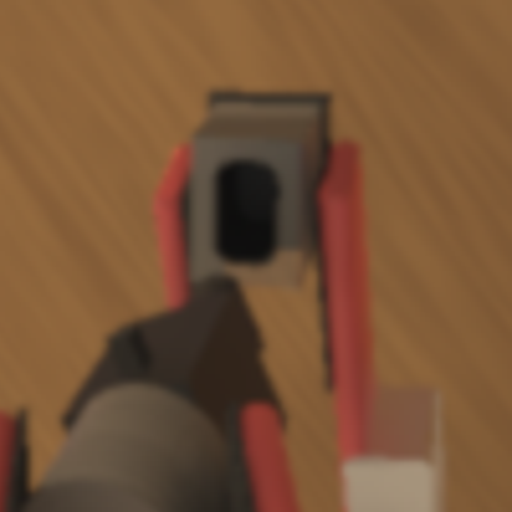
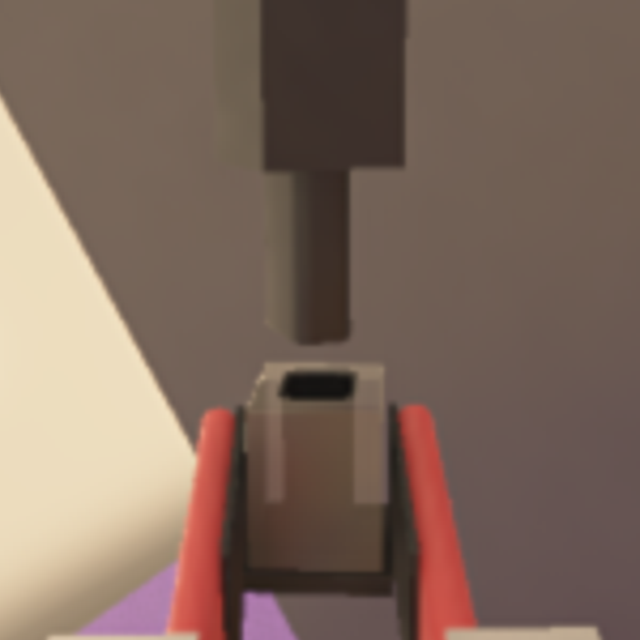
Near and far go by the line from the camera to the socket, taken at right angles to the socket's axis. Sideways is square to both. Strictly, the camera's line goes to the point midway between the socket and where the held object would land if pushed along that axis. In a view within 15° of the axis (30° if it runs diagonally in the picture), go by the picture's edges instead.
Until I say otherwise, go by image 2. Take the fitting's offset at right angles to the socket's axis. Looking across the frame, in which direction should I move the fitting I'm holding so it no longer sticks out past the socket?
To the right.
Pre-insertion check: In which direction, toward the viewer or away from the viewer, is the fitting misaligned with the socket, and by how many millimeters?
Toward the viewer, 13.2 mm
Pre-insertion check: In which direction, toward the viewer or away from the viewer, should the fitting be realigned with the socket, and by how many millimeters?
Away from the viewer, 13.2 mm
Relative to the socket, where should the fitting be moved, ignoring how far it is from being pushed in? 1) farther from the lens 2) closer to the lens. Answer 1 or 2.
1
